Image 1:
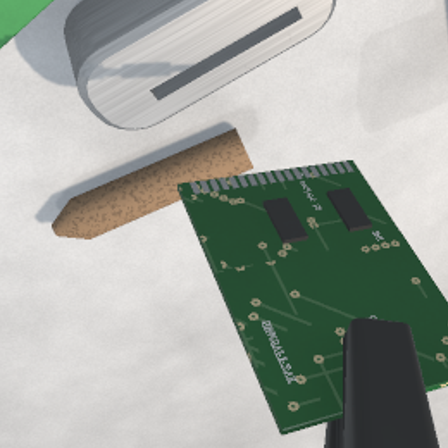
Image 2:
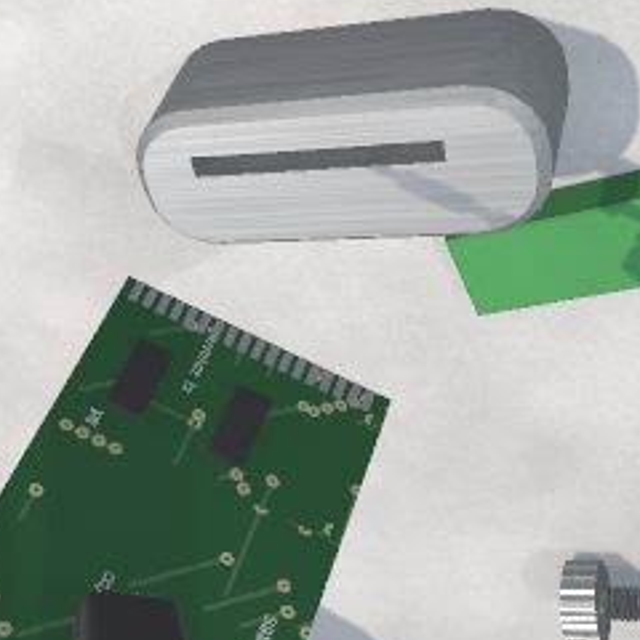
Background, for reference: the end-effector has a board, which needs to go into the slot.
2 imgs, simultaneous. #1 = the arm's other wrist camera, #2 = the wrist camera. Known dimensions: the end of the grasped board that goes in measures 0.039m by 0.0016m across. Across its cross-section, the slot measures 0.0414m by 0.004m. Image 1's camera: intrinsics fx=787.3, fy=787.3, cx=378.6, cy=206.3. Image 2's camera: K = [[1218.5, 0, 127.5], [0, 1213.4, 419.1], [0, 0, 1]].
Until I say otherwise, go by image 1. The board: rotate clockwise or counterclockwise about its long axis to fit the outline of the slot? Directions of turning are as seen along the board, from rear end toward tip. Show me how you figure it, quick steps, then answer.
Across its tip, its midline runs from (177,186) to (351,162)
Matched to the slot, that would run from (190,222) to (346,125)
So it's rolled about 33° clockwise
So: counterclockwise
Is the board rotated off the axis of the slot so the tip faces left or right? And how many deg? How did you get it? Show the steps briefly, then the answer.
Tip at (268,173)
30 mm back along its center line: (323,272)
If it were straight, that would be at (317,276)
The difference has a component of 7.2 px right
At about 5.36 px/mm, that's 7.2 / 5.36 = 1.3 mm
Its rear end leans asin(1.3 / 30) = 2° that way, so its tip points left
So: left, 2°
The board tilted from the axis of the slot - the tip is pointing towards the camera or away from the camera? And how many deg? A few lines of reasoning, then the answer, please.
Tip at (268,173)
30 mm back along its center line: (323,272)
If it were straight, that would be at (317,276)
The difference has a component of 0.9 px towards the camera
At about 3.19 px/mm, that's 0.9 / 3.19 = 0.3 mm
Its rear end leans asin(0.3 / 30) = 1° that way, so its tip points away from the camera
So: away, 1°
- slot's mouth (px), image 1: (226,53)
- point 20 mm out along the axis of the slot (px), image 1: (250,101)
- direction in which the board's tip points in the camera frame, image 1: [-0.43, -0.65, 0.63]
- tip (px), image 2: (258,340)
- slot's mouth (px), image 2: (312,159)
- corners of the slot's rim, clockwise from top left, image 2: (189,157), (443,139), (446,161), (195,177)
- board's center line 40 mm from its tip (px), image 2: (150,571)
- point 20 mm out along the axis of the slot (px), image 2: (280,236)
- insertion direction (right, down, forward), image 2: [0.34, -0.71, 0.62]
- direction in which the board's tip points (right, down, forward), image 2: [0.38, -0.71, 0.60]
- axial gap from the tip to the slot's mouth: 43.2 mm
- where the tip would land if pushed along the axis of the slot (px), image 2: (332,157)
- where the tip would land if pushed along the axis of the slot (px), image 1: (215,60)
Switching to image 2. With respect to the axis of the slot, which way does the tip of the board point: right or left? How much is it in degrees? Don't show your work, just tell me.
right, 2°
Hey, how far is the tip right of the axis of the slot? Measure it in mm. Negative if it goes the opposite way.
+2.7
